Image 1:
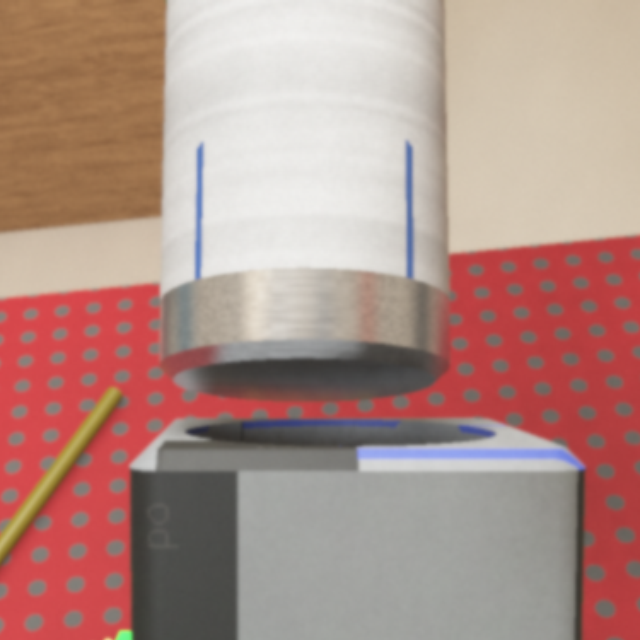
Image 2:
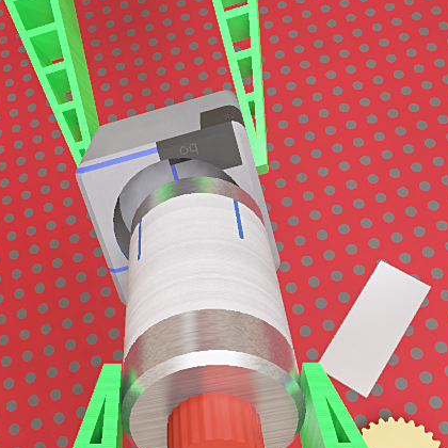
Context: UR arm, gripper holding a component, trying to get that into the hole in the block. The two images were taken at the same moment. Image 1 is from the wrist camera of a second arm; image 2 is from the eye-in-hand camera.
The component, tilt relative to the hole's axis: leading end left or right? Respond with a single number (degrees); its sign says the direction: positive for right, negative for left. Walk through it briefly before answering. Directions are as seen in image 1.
Leading end at [304, 382]
50 mm back along its center line: [305, 51]
If it were straight, that would be at [304, 23]
The difference has a component of 0.9 px left
At about 6.95 px/mm, that's 0.9 / 6.95 = 0.1 mm
Its tail end leans asin(0.1 / 50) = 0° that way
Answer: 0
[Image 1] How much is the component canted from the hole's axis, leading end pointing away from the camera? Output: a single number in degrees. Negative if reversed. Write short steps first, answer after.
If it were straight, the component would be seen about 88° from end-on
It's seen about 100° from end-on
Its tail end leans 100 - 88 = 12° away from the camera, so its leading end points towards the camera
Answer: -12
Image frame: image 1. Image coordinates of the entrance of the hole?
[339, 431]
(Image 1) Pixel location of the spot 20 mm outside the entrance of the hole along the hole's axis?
[339, 289]
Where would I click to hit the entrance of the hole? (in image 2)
[181, 223]
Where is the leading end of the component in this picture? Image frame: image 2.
[197, 230]
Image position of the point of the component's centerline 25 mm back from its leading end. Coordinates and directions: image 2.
[201, 282]
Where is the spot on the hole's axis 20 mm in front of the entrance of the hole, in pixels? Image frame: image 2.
[180, 250]
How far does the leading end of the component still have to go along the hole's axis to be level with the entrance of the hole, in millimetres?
6.9 mm
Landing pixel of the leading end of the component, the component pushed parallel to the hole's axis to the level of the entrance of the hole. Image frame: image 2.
[197, 222]
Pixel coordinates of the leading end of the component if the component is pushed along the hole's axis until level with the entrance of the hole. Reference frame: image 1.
[303, 430]
